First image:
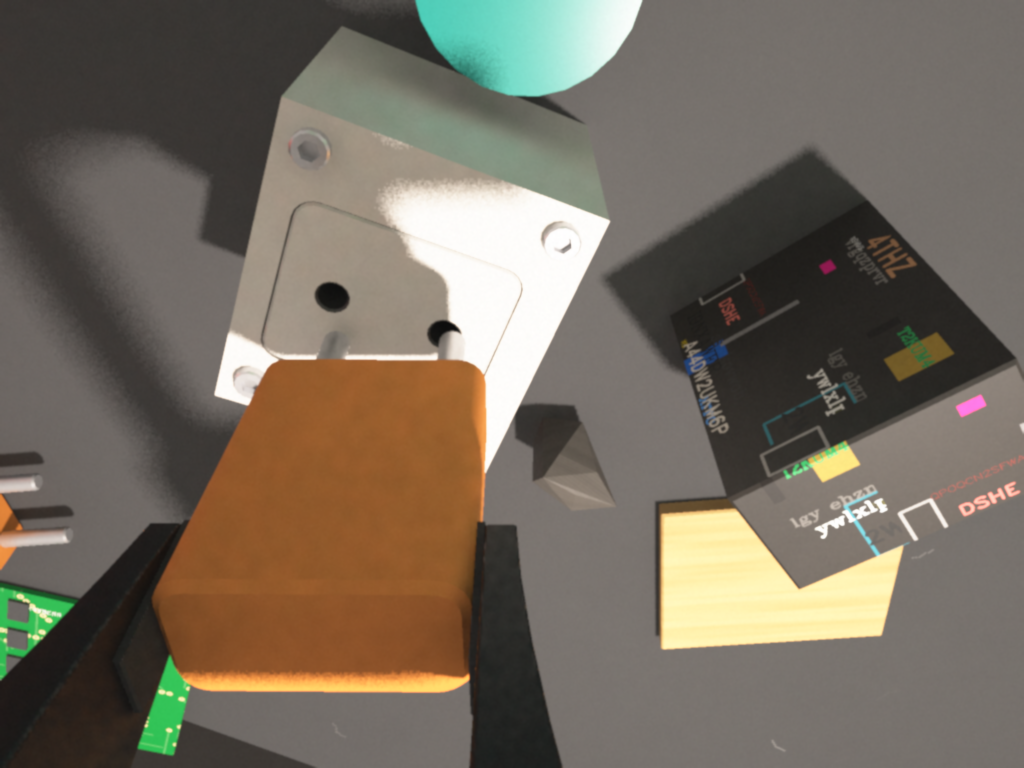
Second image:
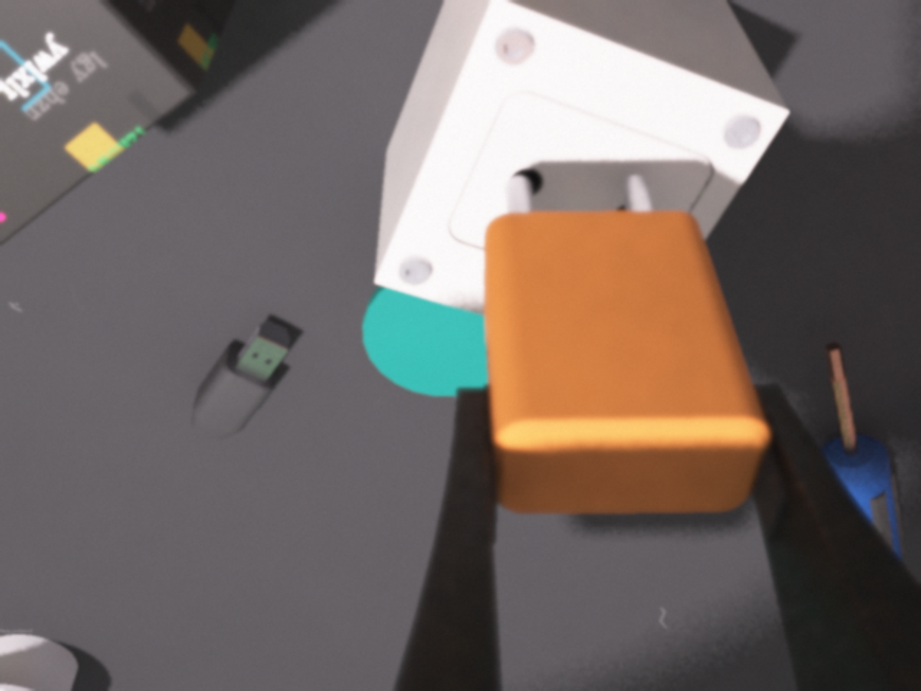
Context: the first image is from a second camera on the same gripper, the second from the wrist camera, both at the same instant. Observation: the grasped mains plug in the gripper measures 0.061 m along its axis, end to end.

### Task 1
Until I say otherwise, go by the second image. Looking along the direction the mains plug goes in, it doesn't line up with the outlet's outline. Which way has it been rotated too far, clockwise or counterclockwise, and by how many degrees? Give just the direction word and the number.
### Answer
counterclockwise 21

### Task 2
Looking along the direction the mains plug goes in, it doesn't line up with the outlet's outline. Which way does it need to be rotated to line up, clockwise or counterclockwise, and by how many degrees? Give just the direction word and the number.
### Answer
clockwise 21

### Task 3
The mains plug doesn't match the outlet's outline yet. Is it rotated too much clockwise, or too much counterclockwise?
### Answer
It's rotated too much counterclockwise.

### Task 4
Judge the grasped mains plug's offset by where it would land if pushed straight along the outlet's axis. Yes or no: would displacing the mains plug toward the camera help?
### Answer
No

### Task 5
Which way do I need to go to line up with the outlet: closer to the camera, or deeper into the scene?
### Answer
Deeper into the scene.

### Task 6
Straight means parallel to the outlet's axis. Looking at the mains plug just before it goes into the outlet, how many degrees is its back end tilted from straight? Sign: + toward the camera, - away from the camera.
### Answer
-2°

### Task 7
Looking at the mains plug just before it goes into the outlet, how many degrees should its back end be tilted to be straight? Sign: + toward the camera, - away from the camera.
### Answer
+2°
